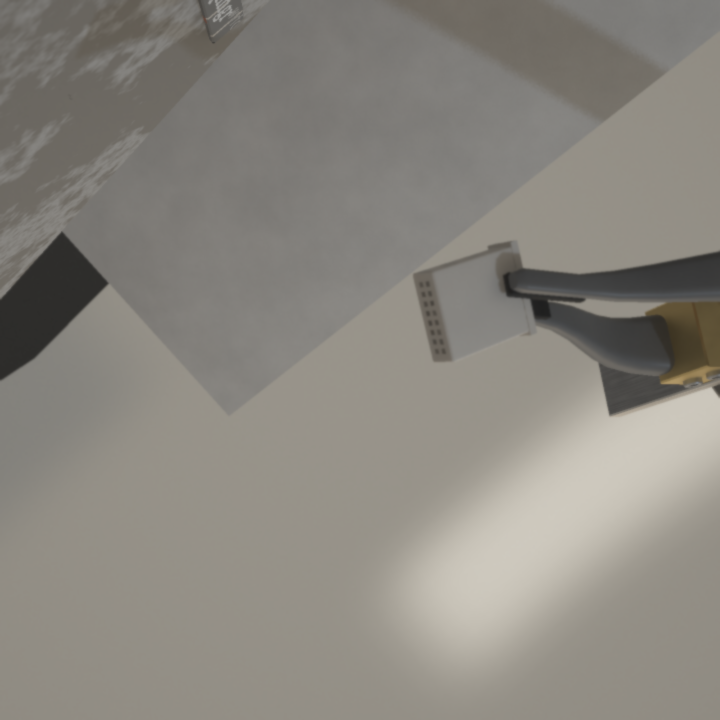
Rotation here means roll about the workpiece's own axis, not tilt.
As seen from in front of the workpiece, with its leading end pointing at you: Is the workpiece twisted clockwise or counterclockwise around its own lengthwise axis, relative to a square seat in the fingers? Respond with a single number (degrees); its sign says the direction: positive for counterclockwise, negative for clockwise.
-17
